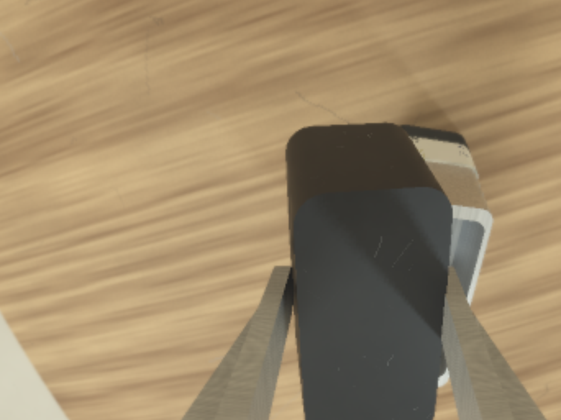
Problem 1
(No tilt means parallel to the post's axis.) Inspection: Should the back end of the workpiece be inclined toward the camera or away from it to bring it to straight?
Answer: The back end should be inclined 2° toward the camera.

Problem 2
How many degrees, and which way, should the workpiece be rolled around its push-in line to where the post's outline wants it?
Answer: 9° clockwise.

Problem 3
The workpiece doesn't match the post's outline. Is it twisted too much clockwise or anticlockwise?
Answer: anticlockwise

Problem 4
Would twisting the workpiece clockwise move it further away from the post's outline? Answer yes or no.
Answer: No

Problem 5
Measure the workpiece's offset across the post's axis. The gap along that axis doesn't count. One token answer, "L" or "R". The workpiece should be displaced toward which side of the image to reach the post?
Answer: R

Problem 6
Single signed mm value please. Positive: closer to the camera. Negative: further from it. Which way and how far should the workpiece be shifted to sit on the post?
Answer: -16.8

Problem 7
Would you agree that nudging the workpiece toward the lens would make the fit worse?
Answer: Yes

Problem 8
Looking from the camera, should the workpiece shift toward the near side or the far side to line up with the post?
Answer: Far side

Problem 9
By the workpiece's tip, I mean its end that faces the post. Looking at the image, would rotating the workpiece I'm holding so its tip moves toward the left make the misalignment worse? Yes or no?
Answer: Yes
